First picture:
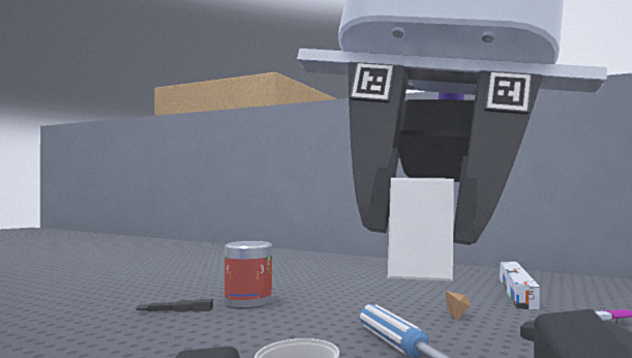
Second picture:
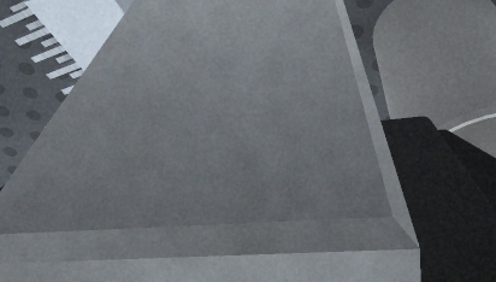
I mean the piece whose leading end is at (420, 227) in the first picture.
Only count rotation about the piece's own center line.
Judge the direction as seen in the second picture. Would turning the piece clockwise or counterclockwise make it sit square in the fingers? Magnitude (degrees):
7 degrees counterclockwise

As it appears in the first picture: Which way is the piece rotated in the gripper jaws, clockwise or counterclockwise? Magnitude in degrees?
7 degrees counterclockwise
